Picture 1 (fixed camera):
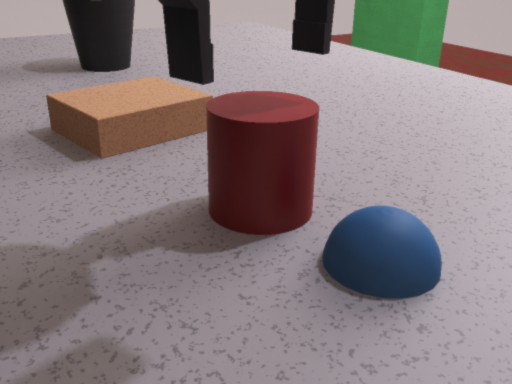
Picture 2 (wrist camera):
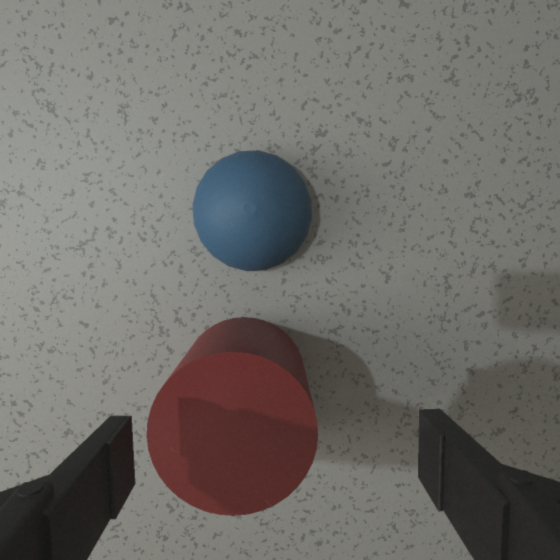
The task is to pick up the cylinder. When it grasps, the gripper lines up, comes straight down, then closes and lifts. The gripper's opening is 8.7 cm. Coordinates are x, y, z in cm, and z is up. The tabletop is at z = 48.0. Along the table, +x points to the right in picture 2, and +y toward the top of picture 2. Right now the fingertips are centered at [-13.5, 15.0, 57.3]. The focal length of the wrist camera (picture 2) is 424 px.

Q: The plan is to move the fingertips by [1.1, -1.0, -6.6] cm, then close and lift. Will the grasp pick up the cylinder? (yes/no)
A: no

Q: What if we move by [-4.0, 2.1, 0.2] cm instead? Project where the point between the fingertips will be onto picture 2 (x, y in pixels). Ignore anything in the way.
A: [142, 382]

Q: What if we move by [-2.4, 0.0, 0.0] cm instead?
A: [197, 447]
